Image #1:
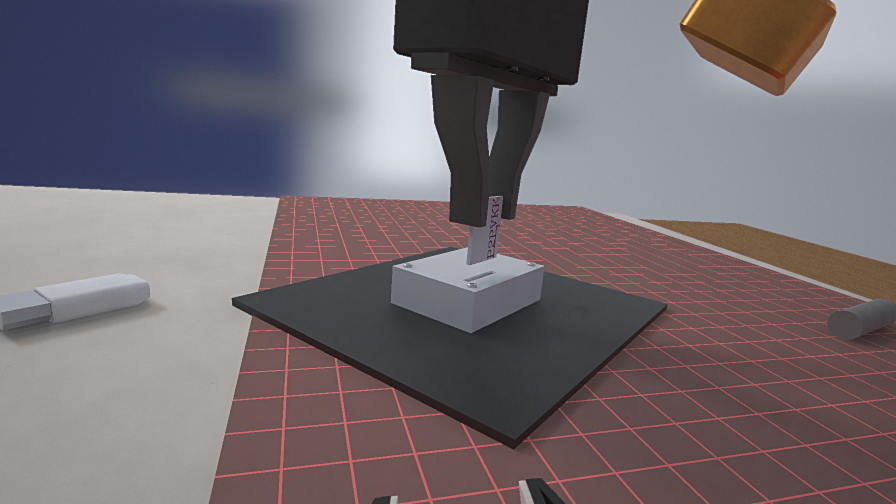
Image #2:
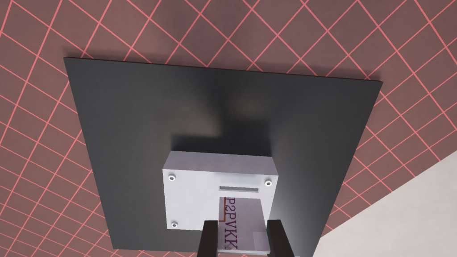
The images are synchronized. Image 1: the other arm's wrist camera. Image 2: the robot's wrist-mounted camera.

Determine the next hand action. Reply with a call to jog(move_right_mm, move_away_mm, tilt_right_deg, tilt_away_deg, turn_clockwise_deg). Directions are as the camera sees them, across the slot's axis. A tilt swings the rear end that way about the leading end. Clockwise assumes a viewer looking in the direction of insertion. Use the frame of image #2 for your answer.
jog(0.0, 0.0, 0, 0, 0)
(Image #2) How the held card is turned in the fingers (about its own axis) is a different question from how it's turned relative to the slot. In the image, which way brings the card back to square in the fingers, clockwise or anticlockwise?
anticlockwise
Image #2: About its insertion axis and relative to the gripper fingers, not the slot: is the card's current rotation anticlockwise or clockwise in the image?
clockwise
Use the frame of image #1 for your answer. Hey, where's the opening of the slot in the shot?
[480, 276]
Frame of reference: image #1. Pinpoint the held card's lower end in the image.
[481, 260]
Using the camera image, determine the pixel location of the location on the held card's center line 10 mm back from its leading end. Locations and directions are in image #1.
[483, 241]
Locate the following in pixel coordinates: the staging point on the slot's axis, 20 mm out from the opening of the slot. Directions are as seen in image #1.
[484, 237]
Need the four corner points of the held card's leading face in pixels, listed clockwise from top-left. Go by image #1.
[466, 264], [493, 256], [496, 257], [469, 265]
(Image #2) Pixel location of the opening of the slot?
[239, 189]
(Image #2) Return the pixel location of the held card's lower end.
[239, 198]
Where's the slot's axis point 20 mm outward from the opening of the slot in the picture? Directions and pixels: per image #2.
[241, 215]
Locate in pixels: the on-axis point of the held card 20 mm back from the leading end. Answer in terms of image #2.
[242, 228]
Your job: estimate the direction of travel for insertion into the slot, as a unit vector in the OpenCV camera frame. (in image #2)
[-0.01, -0.44, 0.90]
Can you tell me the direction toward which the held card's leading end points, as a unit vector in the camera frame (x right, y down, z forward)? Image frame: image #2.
[-0.01, -0.44, 0.90]
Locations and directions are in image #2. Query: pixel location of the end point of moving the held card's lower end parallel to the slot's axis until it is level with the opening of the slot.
[239, 189]
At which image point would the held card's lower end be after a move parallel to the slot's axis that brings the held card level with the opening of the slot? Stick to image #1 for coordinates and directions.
[480, 276]
